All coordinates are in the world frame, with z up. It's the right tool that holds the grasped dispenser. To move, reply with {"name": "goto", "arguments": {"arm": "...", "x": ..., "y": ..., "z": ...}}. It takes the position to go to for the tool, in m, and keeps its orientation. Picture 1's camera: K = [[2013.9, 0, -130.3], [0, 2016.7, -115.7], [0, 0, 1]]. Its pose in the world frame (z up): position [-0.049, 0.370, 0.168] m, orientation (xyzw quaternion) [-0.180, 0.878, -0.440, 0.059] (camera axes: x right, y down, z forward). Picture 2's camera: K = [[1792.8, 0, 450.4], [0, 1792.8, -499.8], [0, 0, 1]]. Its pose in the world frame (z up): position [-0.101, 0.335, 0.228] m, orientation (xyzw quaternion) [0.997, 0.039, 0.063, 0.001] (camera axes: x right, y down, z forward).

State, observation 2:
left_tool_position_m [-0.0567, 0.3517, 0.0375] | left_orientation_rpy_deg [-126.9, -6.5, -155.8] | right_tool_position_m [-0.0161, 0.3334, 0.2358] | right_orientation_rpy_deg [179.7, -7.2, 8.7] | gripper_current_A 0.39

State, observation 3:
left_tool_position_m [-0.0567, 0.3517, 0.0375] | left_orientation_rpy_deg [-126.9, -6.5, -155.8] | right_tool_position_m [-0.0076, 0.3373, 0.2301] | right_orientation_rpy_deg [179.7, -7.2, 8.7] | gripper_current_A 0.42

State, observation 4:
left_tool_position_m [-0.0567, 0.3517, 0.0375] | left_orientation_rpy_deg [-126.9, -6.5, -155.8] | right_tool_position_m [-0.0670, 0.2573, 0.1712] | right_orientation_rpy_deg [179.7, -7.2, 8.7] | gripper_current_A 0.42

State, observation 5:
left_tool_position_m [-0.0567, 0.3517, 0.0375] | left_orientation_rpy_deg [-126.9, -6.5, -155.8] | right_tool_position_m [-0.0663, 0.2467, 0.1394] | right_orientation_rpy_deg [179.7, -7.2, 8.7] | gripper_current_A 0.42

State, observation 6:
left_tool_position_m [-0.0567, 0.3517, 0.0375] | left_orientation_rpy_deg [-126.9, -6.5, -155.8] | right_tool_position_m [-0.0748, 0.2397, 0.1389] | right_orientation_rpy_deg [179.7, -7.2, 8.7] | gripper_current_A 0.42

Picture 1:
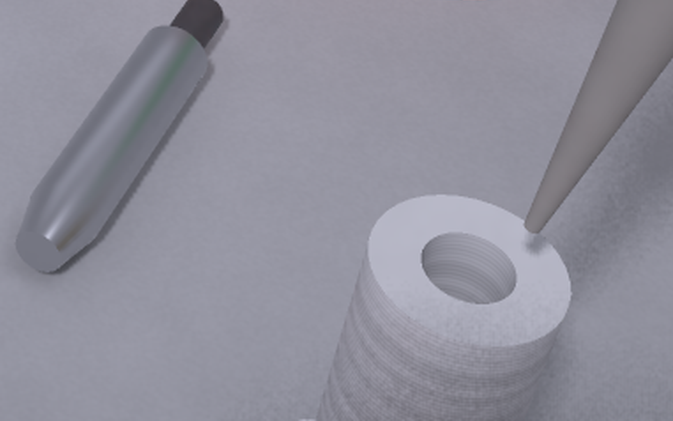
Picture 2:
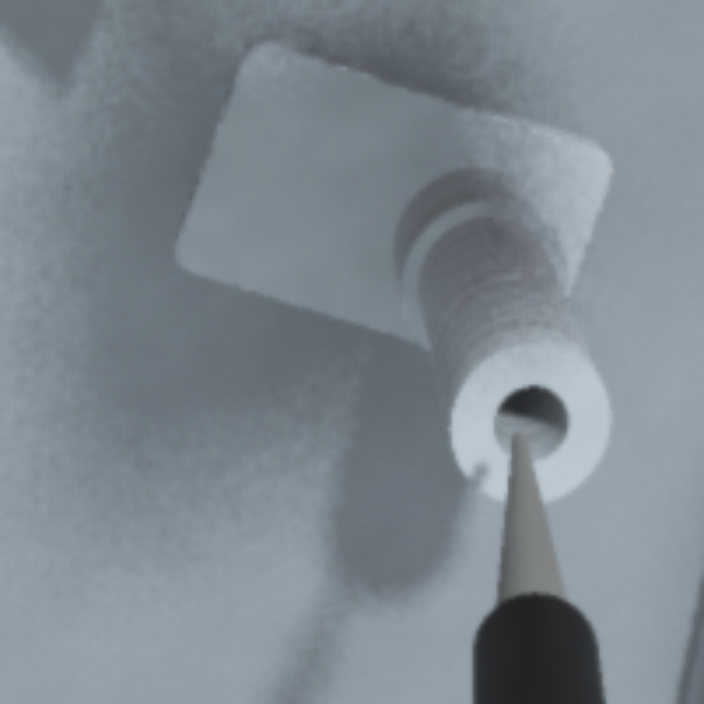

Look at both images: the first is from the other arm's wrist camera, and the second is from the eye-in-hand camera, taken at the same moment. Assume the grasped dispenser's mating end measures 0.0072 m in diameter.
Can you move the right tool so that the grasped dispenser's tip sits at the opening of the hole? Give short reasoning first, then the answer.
Now at [-0.0748, 0.2397, 0.1389]
Move by [0.0033, -0.0039, -0.0104]
x: -0.0748 + 0.0033 = -0.0715
y: 0.2397 - 0.0039 = 0.2358
z: 0.1389 - 0.0104 = 0.1285
Final answer: {"name": "goto", "arguments": {"arm": "right", "x": -0.0715, "y": 0.2358, "z": 0.1285}}
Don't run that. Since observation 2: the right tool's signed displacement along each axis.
[-0.0587, -0.0937, -0.0969]
